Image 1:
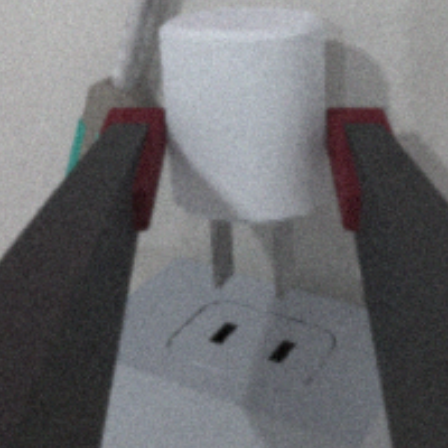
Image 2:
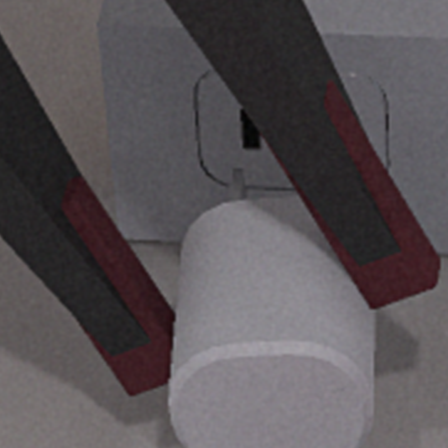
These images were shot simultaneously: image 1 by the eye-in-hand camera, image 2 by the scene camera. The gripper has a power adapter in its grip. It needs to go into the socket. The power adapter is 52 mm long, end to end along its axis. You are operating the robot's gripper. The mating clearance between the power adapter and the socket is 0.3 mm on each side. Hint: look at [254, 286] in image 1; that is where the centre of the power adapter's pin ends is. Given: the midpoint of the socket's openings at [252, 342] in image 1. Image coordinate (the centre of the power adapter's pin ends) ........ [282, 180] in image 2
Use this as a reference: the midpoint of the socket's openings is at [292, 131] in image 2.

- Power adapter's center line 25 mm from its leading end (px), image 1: [248, 162]
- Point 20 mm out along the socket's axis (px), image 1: [256, 248]
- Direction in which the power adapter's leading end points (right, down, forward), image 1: [0.05, 0.97, 0.26]
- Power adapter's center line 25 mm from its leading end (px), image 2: [277, 288]
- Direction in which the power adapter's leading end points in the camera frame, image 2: [-0.01, -0.66, 0.75]
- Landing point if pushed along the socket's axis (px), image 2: [292, 130]
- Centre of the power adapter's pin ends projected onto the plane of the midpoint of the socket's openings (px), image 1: [251, 342]
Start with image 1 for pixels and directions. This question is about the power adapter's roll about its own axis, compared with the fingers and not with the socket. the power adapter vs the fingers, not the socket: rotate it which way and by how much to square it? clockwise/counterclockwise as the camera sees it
counterclockwise, 24°
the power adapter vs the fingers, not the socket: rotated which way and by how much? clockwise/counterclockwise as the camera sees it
clockwise, 24°
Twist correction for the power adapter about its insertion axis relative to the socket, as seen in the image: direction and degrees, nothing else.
clockwise 3°
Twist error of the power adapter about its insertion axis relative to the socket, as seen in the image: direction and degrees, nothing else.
counterclockwise 3°
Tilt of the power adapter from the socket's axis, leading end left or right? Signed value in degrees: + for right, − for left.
5
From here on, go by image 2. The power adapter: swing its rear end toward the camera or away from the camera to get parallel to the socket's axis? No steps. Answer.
Away
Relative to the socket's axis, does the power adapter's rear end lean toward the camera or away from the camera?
Toward
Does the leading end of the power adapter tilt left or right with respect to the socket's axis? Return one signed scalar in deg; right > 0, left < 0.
-5
